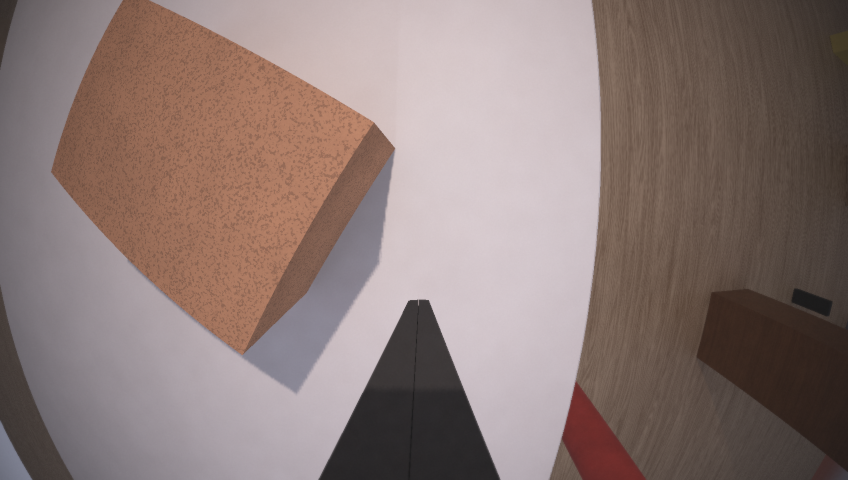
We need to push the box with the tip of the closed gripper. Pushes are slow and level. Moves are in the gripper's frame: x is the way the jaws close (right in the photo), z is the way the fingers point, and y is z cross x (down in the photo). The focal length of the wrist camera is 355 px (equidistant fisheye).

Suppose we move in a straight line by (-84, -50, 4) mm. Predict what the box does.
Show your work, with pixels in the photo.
The push goes from (418, 304) to (210, 179).
In the photo, it goes mostly left.
The center of mass is at (210, 152). Projected to the push's height, it's at (168, 148).
The push's line passes through the center of mass.
Pushing left, through the center of mass, slides it with almost no turn.
Answer: It slides along with almost no turn.

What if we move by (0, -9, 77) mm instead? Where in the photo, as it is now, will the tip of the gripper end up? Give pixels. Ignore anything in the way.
(420, 235)

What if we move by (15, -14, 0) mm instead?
(458, 268)
